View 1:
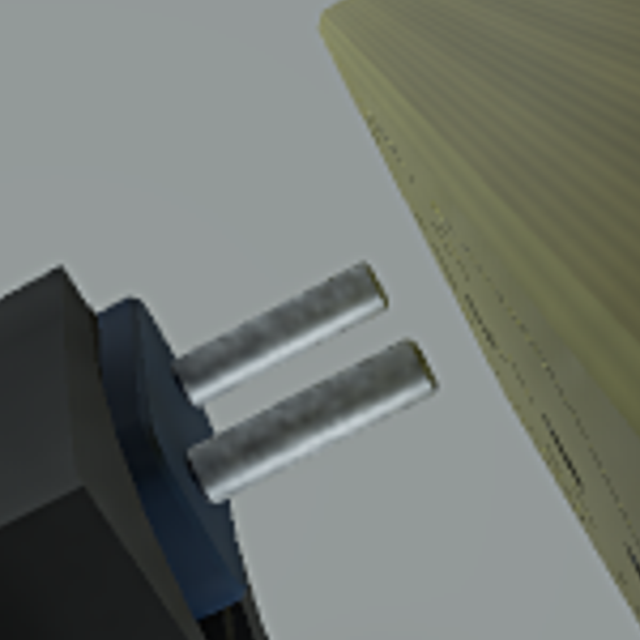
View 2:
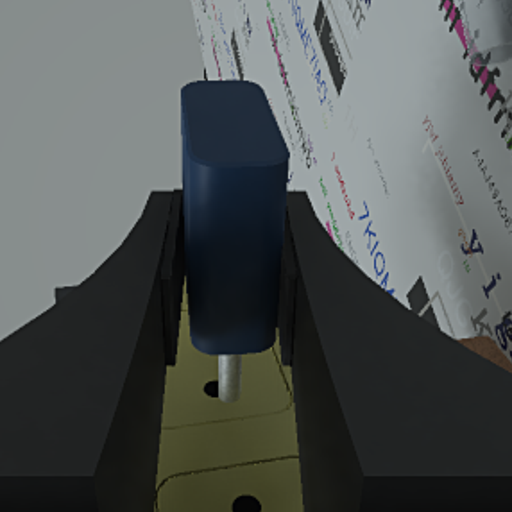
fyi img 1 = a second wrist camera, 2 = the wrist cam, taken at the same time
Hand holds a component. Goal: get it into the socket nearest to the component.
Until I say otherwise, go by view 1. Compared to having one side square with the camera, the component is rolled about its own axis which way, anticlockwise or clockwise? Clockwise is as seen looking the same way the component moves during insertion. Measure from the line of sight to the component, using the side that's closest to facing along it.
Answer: clockwise
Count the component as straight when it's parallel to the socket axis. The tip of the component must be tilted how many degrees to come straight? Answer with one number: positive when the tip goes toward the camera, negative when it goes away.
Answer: +2°
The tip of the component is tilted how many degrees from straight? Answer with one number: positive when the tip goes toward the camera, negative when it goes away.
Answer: -2°
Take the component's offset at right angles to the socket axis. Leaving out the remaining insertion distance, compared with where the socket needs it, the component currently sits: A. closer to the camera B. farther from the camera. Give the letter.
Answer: A
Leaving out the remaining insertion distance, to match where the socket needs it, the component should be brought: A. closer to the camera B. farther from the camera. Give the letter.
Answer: B
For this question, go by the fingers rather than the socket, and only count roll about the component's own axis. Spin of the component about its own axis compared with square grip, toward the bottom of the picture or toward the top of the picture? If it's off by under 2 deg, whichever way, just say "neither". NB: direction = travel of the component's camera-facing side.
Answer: up
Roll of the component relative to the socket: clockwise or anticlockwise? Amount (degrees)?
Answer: clockwise, 5 deg
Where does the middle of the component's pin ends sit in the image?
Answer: x=401, y=320
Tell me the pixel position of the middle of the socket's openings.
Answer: x=461, y=291
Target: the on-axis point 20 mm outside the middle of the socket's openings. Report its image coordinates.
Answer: x=234, y=406
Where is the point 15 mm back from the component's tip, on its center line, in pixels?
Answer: x=222, y=412
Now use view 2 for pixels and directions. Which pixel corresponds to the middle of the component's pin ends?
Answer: x=224, y=362
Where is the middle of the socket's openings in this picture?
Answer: x=208, y=359
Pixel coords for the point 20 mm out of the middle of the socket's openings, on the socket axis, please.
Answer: x=207, y=284
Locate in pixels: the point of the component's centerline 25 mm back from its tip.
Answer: x=226, y=264
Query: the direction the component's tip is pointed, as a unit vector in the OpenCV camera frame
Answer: [-0.02, 0.85, 0.52]
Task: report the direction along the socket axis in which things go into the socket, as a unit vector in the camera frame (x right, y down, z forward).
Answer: [-0.01, 0.87, 0.49]
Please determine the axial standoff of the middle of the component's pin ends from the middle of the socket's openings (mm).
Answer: 4.9 mm
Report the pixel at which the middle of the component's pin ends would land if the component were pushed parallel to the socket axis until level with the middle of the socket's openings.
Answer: x=224, y=380
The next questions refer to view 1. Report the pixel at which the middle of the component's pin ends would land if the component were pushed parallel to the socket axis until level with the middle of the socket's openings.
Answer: x=462, y=289
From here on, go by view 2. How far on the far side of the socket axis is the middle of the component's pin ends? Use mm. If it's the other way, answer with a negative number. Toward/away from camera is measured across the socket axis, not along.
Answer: -6.9
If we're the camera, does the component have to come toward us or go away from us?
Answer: away from us
